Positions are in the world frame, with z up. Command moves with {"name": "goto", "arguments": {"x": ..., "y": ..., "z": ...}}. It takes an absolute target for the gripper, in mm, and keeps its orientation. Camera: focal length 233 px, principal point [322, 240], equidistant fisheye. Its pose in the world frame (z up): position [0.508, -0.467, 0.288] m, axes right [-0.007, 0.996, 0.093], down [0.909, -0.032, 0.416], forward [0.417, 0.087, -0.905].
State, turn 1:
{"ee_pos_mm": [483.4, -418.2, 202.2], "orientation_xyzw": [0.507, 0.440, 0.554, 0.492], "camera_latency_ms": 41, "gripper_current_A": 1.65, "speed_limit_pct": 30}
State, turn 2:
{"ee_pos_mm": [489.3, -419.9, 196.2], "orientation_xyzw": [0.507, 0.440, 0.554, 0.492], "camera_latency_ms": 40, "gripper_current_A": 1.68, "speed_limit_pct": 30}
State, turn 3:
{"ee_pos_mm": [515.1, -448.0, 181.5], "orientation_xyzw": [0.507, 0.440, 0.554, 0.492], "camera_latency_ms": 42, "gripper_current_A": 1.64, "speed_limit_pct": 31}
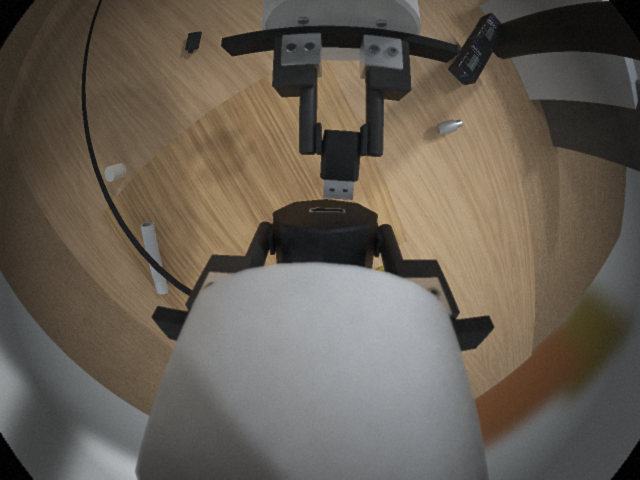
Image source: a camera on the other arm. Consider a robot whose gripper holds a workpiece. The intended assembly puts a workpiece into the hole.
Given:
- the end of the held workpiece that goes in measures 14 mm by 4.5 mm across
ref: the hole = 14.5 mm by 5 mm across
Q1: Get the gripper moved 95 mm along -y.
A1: {"name": "goto", "arguments": {"x": 515.1, "y": -543.0, "z": 181.5}}
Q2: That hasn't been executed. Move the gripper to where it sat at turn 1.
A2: {"name": "goto", "arguments": {"x": 483.4, "y": -418.2, "z": 202.2}}
